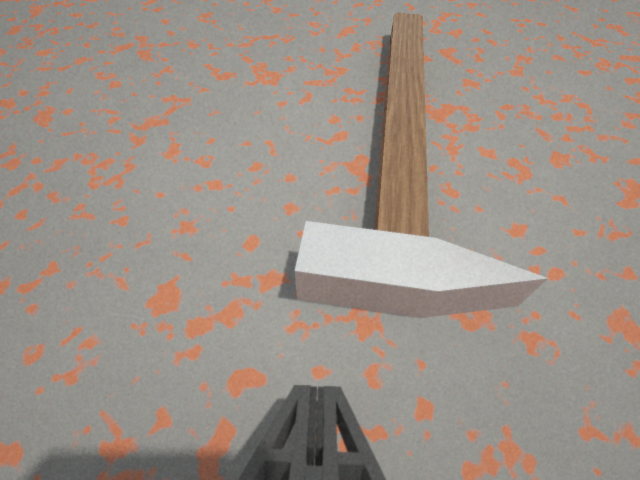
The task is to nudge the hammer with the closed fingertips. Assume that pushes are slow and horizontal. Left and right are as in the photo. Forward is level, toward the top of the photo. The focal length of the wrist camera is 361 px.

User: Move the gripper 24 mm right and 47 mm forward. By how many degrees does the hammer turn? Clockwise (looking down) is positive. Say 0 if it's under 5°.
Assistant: 0

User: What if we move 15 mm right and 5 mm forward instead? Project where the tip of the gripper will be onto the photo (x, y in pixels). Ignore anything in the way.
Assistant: (367, 375)

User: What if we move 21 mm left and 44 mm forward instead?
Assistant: (259, 261)

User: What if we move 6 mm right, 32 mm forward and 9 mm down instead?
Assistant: (333, 305)

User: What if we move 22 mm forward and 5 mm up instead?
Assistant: (317, 314)

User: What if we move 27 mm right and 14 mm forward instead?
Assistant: (403, 345)
